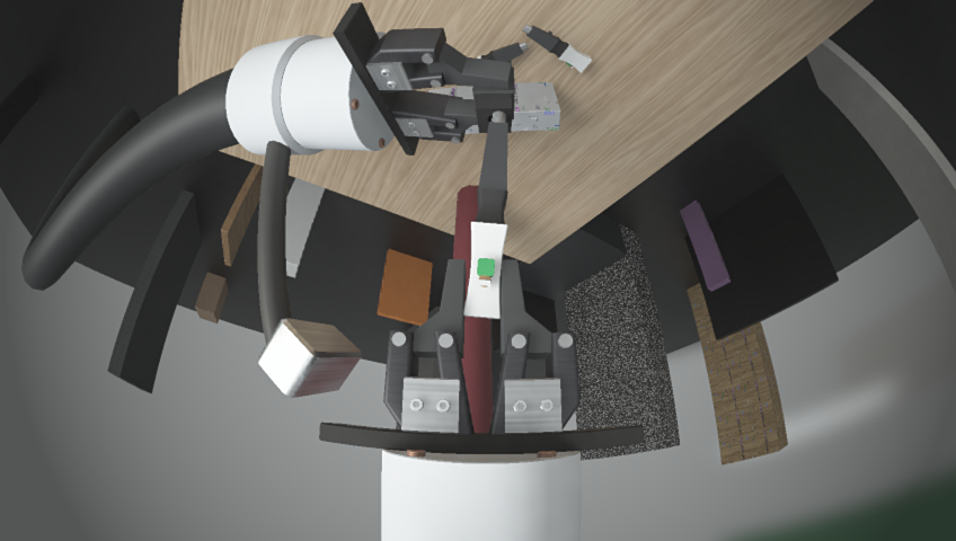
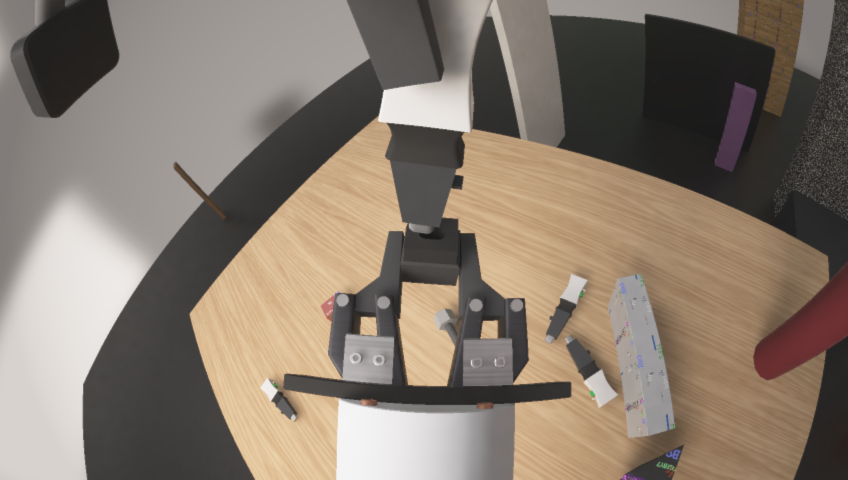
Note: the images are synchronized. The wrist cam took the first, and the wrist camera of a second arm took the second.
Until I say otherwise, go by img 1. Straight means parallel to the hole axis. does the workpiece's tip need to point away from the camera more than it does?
yes
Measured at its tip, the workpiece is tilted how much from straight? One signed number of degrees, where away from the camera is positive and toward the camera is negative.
-2°
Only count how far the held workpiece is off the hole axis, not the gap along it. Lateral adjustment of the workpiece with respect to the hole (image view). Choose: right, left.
Left
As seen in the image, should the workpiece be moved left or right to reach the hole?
Left
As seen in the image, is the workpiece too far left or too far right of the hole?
Too far right
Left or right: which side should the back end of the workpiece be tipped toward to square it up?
Right
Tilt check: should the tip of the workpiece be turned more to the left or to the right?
left
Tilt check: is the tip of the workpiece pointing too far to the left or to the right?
right
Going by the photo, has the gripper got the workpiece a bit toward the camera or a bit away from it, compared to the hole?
A bit toward the camera, 4.0 mm.
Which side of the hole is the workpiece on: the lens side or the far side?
the lens side
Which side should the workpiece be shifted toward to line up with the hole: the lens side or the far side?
the far side
